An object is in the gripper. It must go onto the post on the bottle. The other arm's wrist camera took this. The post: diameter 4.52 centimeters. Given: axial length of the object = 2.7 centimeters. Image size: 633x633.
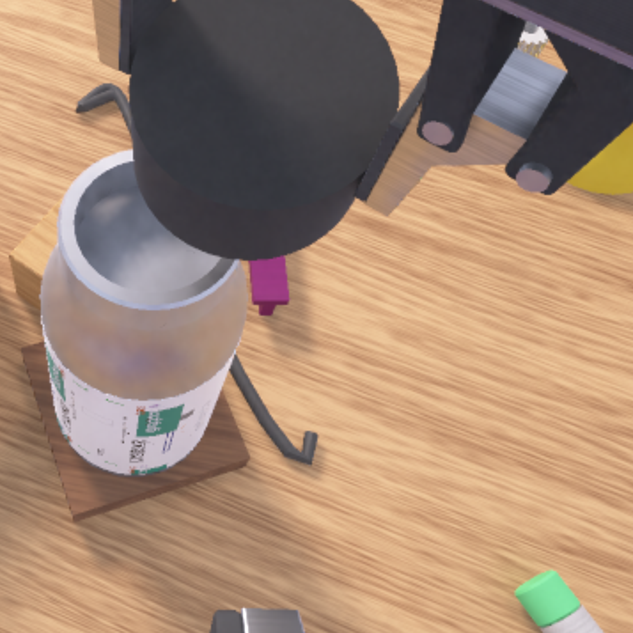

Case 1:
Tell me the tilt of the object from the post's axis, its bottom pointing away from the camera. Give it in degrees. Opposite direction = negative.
10.2
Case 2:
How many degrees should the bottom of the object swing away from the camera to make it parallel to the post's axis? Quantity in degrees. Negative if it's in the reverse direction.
-10.2
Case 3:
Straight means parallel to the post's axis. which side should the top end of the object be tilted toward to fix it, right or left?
right
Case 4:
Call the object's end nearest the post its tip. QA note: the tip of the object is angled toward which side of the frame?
Right
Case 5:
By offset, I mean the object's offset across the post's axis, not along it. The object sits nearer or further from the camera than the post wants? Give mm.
Further, 9.6 mm.
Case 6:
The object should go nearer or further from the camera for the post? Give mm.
Nearer, 9.6 mm.
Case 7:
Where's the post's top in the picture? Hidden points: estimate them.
(151, 223)
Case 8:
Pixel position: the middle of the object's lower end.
(247, 153)
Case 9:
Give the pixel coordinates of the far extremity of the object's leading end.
(264, 53)
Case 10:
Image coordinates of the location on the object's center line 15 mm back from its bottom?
(255, 118)
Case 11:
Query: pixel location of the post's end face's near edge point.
(134, 303)
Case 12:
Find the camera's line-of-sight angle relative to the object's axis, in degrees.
27.3
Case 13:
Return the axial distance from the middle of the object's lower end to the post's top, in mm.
19.7
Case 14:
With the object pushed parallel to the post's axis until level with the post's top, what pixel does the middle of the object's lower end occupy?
(233, 203)
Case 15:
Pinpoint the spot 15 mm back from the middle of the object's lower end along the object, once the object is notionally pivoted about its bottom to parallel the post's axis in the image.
(259, 108)
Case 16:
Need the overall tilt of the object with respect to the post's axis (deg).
10.4
